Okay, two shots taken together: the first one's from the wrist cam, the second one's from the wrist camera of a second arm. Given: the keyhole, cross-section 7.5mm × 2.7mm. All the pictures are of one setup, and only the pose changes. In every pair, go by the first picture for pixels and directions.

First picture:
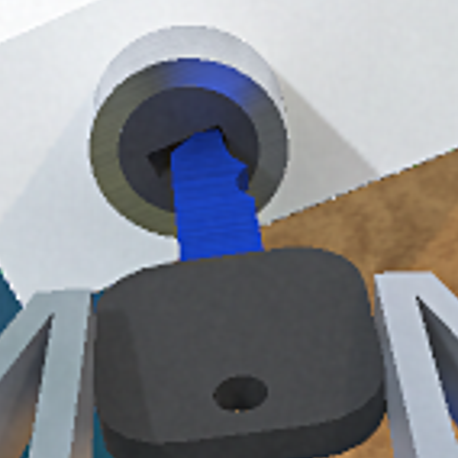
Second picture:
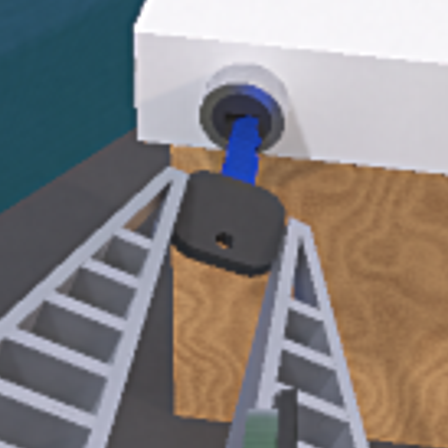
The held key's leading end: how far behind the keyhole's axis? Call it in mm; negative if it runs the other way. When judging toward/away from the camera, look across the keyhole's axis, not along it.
-1.2
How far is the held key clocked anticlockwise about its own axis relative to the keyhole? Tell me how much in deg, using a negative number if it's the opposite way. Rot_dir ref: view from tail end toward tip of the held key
-17
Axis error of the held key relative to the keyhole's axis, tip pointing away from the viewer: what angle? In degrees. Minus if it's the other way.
-6
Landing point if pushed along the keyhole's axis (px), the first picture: (209, 139)

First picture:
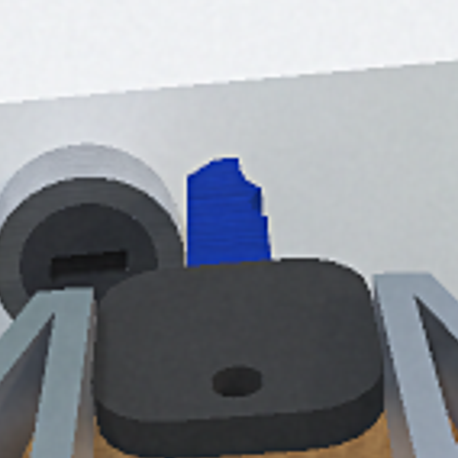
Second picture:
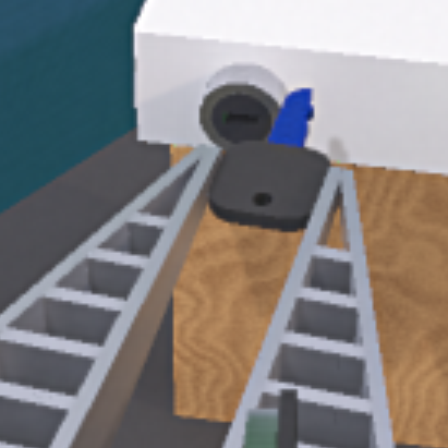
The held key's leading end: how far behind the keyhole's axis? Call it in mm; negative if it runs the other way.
-7.2
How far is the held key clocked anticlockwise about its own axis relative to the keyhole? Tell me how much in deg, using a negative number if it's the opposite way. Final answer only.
2
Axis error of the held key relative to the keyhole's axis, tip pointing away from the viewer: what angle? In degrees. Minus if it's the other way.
-3
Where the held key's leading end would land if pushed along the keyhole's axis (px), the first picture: (226, 168)

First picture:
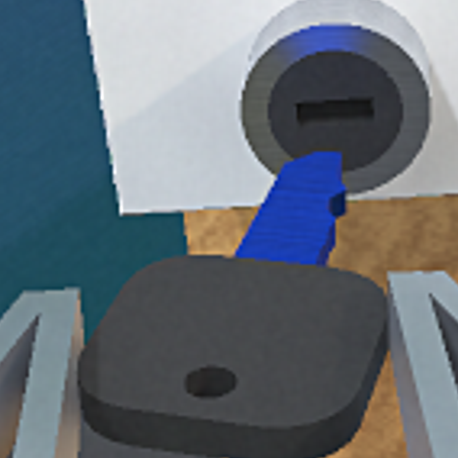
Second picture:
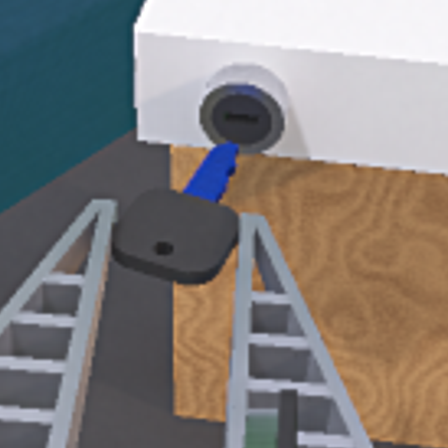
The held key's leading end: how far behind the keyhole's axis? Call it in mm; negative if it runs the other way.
0.1
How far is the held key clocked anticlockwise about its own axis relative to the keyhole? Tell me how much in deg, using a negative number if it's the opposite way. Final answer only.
-4
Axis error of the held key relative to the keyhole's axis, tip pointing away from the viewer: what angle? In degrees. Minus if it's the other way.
-2
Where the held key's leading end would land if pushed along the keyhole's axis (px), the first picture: (335, 113)

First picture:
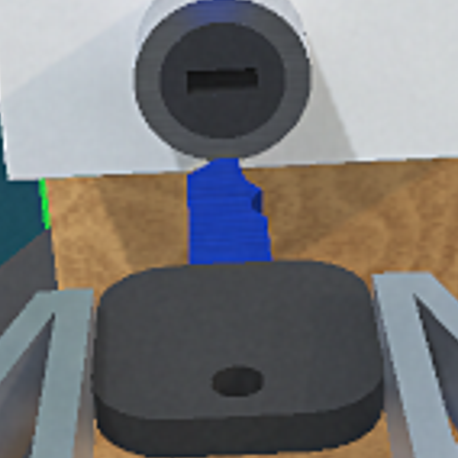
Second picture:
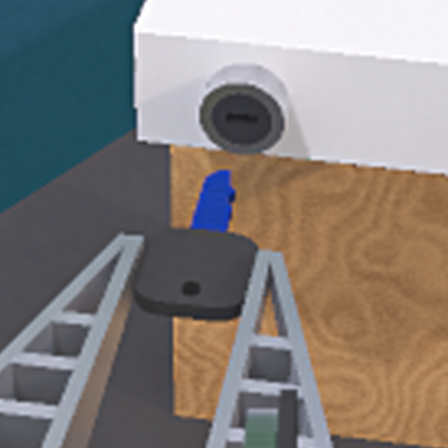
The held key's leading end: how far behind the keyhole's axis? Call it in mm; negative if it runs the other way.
0.0
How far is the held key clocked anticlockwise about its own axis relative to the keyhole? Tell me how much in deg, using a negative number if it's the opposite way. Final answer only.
0
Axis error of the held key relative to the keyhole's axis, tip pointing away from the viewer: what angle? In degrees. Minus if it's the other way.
0
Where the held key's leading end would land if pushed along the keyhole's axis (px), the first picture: (222, 81)
